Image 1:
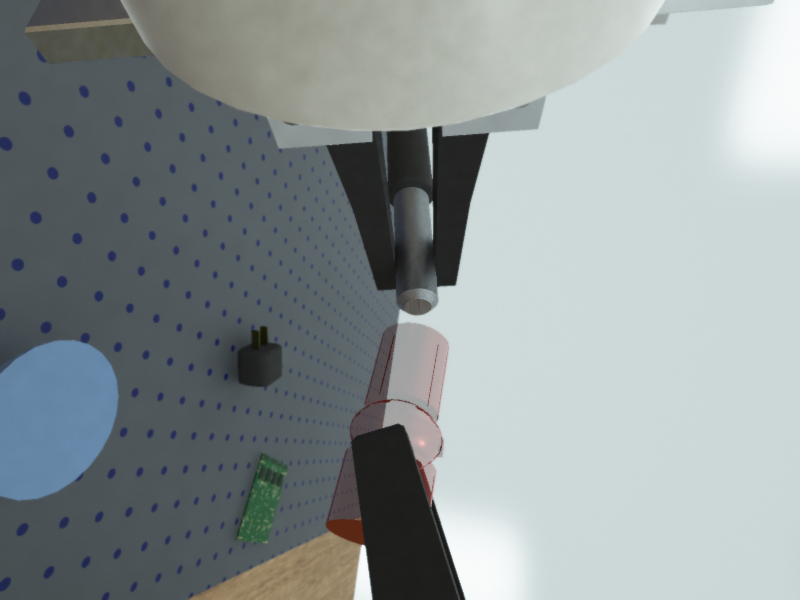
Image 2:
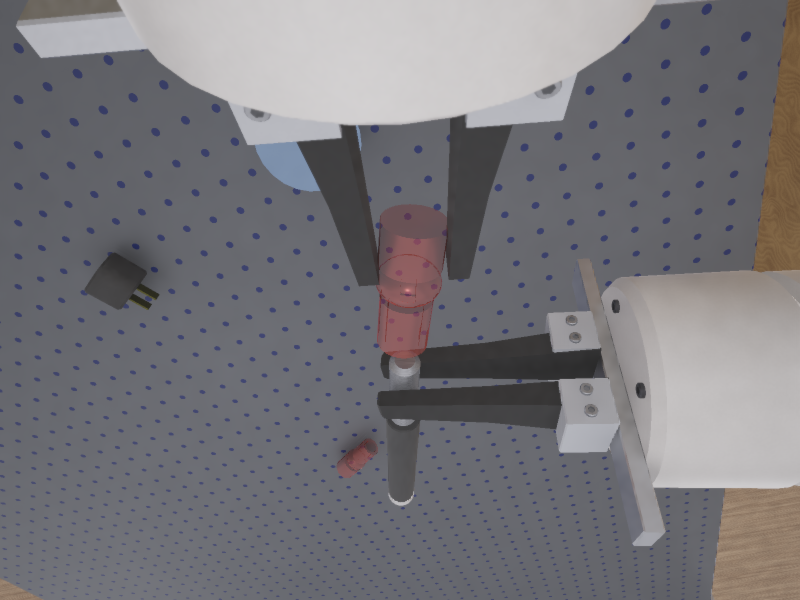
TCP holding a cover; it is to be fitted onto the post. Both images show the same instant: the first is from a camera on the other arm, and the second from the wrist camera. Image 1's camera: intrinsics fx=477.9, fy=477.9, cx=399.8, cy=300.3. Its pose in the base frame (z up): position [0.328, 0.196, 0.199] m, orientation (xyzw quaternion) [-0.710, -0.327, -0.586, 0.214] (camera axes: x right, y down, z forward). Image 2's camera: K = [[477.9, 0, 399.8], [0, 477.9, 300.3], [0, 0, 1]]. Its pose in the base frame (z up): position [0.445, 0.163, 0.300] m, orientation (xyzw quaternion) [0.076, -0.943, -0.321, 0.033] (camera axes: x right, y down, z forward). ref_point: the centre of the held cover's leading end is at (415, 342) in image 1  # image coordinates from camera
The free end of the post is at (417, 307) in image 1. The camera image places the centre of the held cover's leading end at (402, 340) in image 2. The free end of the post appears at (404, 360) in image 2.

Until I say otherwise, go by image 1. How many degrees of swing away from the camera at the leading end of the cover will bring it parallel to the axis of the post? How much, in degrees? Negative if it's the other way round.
-3
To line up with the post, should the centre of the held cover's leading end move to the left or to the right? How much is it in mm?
1.2 mm right
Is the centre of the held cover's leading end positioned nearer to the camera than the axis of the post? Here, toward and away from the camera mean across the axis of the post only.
no
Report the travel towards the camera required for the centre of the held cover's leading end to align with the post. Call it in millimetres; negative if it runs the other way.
+1.2
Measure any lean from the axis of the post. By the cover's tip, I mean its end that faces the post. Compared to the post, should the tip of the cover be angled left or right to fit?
Left.
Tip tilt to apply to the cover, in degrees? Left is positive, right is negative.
+12°
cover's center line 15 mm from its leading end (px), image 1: (405, 392)
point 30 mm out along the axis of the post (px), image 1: (424, 409)
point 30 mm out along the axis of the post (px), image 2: (406, 309)
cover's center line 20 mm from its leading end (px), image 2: (406, 296)
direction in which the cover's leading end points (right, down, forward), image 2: [-0.08, 0.78, 0.62]
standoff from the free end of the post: 10.6 mm
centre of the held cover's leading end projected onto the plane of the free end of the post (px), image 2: (401, 357)
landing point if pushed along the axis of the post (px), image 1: (413, 310)
